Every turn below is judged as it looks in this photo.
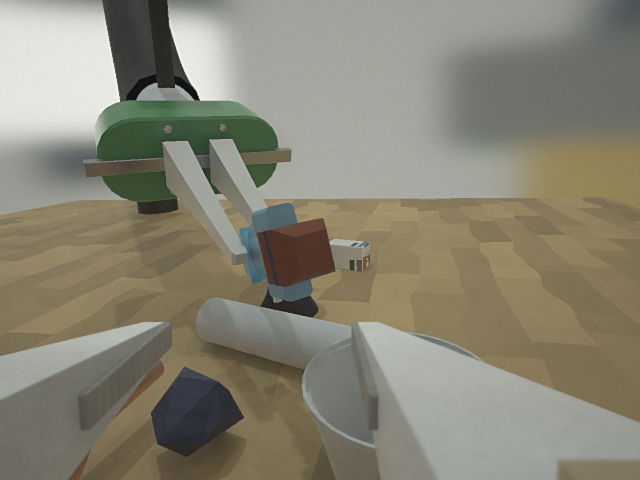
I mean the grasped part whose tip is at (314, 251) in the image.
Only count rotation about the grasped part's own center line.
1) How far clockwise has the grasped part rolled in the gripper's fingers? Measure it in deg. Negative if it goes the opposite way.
-4

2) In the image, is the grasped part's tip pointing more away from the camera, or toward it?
toward

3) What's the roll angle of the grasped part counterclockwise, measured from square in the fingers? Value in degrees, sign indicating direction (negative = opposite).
4
